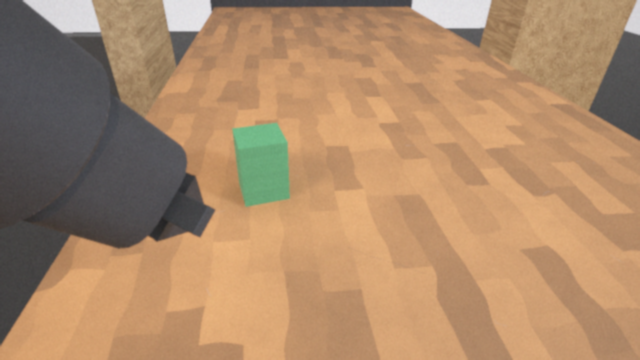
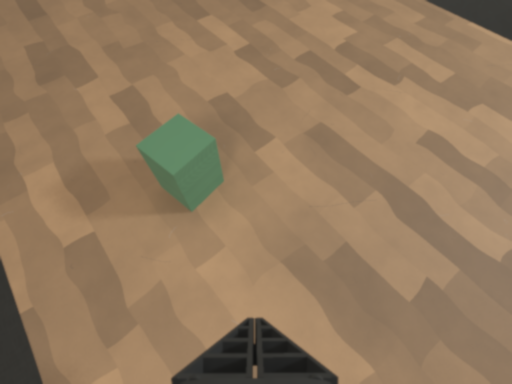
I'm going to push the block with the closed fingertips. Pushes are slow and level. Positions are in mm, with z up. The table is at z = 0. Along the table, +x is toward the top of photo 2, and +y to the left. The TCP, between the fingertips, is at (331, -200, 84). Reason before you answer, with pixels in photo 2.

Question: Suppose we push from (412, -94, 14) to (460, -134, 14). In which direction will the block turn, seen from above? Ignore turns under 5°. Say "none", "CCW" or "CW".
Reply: Center of mass: (185, 165)
Path: (134, 226) to (186, 179)
The line of the push goes through the center of mass.
That leaves almost no lever to turn it.
Answer: none
